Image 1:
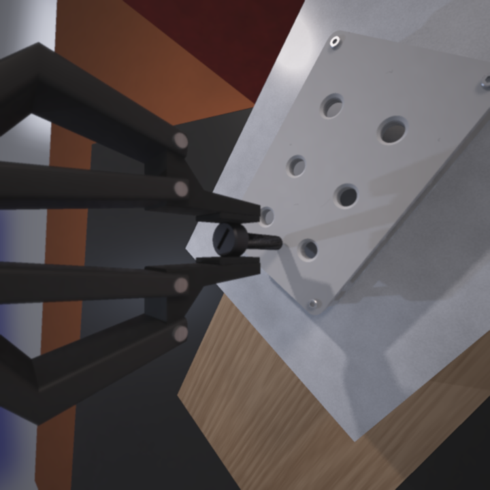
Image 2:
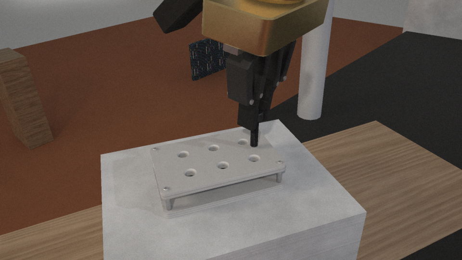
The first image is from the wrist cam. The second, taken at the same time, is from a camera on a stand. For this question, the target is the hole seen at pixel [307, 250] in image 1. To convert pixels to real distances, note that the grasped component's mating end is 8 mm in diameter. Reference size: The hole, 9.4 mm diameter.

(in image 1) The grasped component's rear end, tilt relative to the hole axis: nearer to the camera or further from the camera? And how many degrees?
3.7° further

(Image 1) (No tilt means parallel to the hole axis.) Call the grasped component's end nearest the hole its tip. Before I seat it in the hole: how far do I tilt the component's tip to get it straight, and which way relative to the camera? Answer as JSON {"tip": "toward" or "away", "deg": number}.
{"tip": "away", "deg": 3.7}

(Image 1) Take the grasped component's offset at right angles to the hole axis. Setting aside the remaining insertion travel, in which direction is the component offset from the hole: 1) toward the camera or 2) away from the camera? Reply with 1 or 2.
2

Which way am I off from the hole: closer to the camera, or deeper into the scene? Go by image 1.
Deeper into the scene.
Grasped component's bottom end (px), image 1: (277, 243)
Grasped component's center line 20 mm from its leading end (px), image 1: (254, 241)
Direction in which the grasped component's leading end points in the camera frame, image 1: [0.65, 0.03, 0.76]
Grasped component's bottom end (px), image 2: (253, 145)
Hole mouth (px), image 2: (242, 141)
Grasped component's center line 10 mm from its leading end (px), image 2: (254, 137)
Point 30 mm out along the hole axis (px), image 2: (242, 116)
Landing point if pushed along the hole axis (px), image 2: (253, 147)
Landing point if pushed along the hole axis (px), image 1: (280, 243)
